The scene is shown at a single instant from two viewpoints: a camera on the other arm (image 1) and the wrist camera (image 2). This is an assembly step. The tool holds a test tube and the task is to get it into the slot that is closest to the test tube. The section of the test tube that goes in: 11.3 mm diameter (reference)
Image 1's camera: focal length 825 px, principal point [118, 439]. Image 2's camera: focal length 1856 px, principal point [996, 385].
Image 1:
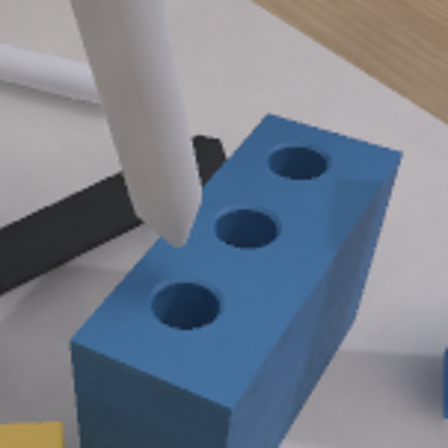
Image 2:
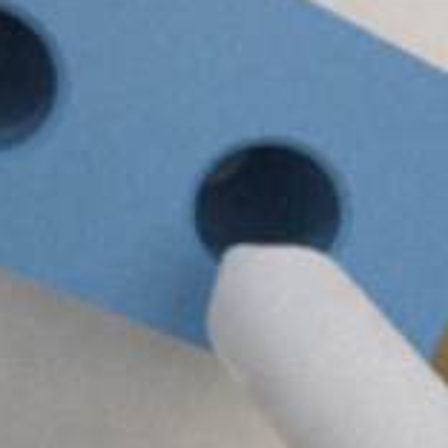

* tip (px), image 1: [178, 241]
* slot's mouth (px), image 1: [185, 302]
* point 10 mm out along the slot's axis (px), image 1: [188, 259]
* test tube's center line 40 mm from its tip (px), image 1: [125, 36]
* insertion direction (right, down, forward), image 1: [0.02, 0.60, 0.80]
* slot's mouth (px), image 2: [270, 215]
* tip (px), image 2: [239, 262]
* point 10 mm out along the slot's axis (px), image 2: [291, 238]
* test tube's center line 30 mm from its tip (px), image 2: [377, 432]
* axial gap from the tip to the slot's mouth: 1.04 cm
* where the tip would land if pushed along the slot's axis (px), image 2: [220, 236]
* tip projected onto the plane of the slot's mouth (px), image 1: [176, 286]

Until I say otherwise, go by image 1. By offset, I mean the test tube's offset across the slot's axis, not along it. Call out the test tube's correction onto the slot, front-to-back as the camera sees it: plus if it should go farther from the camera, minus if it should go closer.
-4.1 mm

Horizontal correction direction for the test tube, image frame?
right

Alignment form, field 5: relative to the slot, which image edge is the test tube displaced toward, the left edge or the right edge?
Left edge

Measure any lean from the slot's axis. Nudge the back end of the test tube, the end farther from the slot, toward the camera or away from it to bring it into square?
Away from it

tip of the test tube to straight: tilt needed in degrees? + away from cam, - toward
-9°

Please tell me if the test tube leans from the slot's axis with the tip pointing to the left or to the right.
right

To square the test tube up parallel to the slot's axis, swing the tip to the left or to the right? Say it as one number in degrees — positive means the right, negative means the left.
-11
